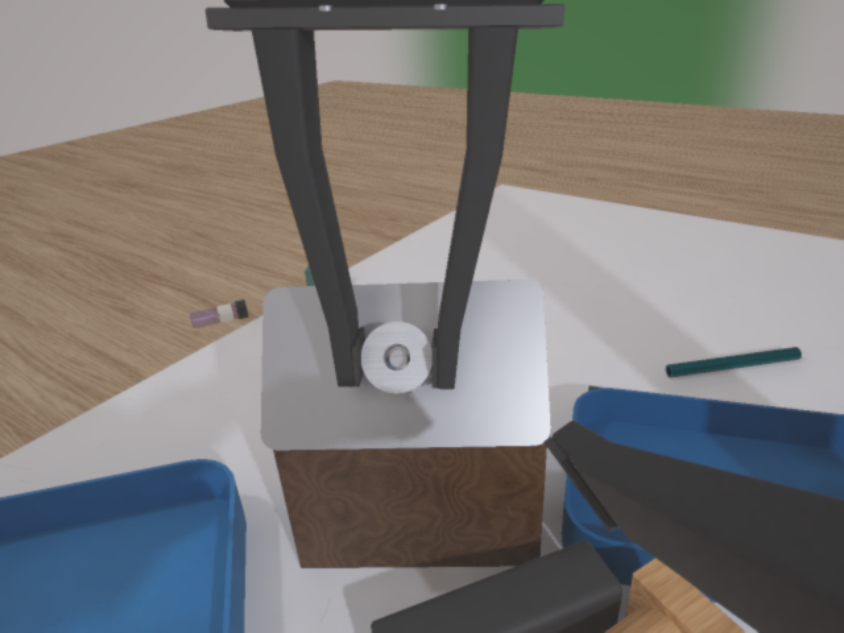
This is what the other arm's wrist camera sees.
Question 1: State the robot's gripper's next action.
It's lined up and straight, so push it straight on.
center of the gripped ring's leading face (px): (397, 358)
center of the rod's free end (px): (398, 358)
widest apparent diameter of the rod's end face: 17 px
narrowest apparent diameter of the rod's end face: 17 px
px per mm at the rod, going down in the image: 2.5
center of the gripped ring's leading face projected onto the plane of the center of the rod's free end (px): (398, 358)
